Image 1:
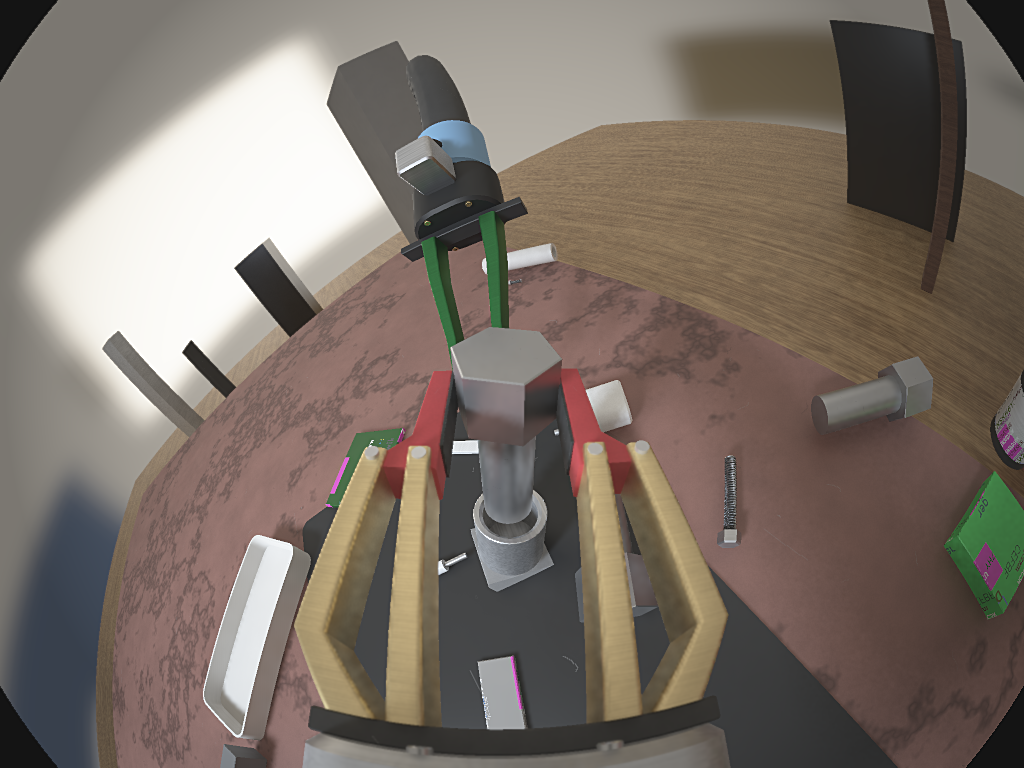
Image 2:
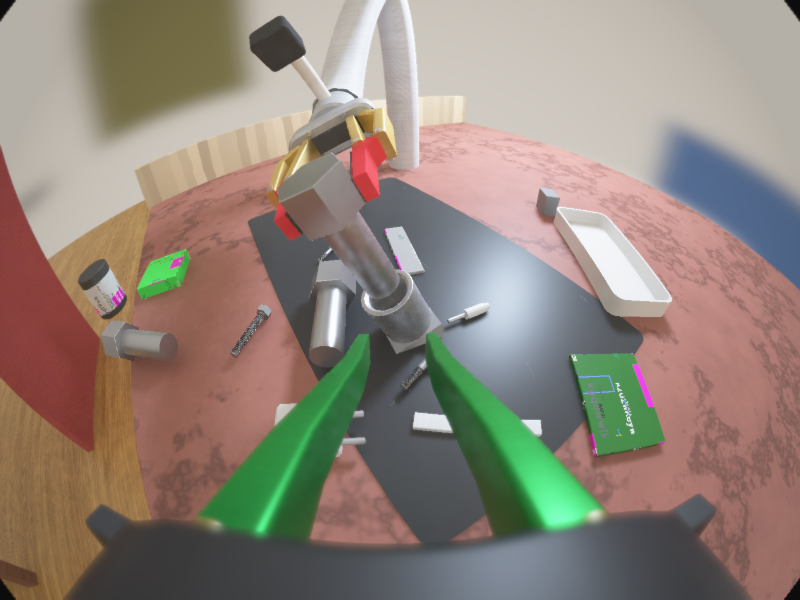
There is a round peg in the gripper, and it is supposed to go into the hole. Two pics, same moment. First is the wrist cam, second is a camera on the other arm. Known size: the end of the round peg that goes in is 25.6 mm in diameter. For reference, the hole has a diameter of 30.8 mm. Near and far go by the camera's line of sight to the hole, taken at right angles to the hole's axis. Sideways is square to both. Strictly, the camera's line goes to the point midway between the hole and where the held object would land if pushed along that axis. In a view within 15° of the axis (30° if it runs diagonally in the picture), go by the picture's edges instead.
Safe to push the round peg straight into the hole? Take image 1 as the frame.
Yes. It's lined up and straight, so push it straight in.

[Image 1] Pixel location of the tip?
(508, 503)

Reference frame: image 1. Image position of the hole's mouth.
(510, 511)

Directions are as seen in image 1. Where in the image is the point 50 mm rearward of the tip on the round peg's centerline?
(506, 438)

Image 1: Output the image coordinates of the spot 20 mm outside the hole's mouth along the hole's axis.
(509, 490)

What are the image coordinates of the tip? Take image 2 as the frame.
(382, 284)

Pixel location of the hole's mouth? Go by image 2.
(386, 291)

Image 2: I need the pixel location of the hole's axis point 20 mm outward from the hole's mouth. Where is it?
(373, 273)

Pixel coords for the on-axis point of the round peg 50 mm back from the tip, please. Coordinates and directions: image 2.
(347, 233)

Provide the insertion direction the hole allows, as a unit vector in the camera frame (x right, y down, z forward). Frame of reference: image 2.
[0.38, 0.56, 0.73]

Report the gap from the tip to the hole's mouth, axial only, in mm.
7.8 mm

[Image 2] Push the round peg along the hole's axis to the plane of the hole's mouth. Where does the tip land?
(387, 290)

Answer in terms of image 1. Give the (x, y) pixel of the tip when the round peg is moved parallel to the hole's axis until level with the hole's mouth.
(508, 511)

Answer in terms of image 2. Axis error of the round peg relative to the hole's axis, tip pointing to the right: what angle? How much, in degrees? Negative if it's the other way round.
0
